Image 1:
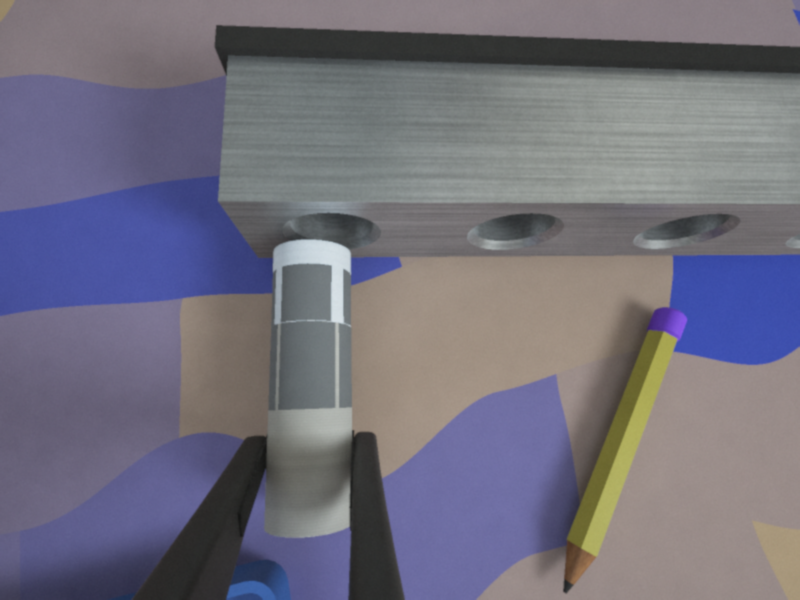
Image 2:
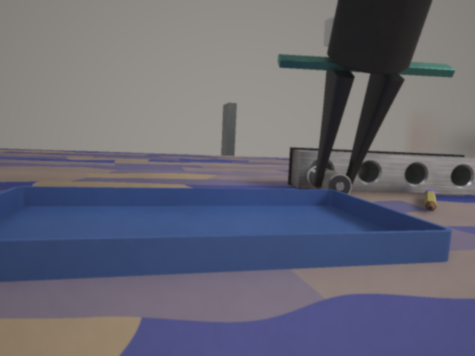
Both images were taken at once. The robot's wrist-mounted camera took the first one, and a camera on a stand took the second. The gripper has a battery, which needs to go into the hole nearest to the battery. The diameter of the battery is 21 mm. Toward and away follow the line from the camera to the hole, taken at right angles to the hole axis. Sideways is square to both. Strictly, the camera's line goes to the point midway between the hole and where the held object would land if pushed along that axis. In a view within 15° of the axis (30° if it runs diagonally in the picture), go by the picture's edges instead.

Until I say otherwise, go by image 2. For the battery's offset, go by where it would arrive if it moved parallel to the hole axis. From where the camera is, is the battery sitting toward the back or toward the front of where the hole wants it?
front
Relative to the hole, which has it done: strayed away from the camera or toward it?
toward
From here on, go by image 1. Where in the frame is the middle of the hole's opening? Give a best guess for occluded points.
[332, 233]
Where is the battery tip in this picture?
[312, 252]
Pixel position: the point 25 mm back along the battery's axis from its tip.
[311, 341]
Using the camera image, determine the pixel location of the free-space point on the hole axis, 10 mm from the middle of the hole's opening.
[332, 268]
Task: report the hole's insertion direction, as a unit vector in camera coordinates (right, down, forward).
[-0.03, -0.97, 0.23]
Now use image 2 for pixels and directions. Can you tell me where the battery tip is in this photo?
[317, 176]
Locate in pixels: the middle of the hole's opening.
[322, 170]
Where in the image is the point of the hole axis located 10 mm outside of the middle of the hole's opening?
[325, 171]
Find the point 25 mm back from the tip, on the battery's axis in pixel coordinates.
[324, 179]
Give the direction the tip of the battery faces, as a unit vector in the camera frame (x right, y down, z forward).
[-0.05, -0.13, 0.99]
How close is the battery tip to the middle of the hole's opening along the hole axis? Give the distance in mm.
3.2 mm
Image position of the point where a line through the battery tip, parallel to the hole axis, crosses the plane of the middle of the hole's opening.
[316, 175]
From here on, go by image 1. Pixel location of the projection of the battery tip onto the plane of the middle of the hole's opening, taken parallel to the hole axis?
[312, 241]
